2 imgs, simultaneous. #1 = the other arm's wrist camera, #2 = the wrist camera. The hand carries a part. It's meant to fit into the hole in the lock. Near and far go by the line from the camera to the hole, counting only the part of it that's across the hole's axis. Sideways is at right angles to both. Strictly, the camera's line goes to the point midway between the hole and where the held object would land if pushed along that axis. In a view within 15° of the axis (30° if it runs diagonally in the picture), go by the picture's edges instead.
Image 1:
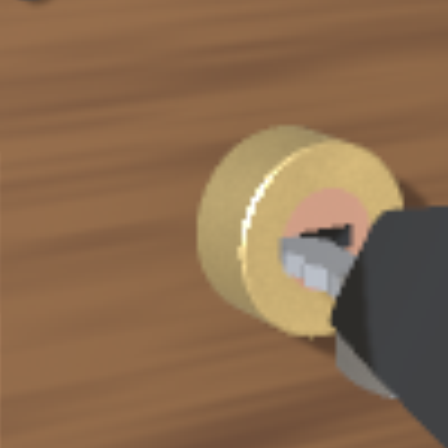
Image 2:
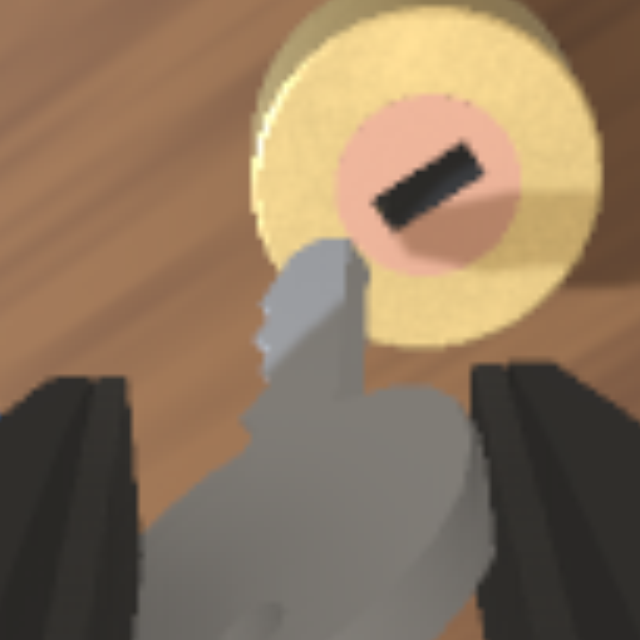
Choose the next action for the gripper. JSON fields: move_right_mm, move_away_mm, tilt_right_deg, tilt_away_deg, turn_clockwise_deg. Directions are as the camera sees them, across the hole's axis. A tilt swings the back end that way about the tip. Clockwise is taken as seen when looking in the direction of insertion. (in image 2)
{"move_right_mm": 8.9, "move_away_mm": -2.4, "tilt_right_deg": 4, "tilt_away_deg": -3, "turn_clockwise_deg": -1}
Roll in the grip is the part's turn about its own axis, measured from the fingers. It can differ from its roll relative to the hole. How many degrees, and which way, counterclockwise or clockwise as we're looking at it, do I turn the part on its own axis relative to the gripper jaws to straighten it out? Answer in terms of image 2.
31 degrees clockwise
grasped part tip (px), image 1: (288, 247)
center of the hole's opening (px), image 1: (326, 239)
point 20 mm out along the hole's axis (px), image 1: (414, 276)
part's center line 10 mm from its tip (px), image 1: (325, 268)
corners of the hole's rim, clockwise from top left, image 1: (300, 232), (352, 223), (352, 247), (300, 256)
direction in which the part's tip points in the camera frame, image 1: [-0.45, -0.07, 0.89]
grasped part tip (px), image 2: (314, 261)
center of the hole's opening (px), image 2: (428, 187)
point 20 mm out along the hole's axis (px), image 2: (450, 284)
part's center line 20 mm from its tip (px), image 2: (300, 391)
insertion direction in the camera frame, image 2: [-0.01, -0.50, 0.87]
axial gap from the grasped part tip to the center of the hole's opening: 5.2 mm
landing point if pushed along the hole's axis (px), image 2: (313, 237)
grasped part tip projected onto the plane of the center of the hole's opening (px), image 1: (267, 238)
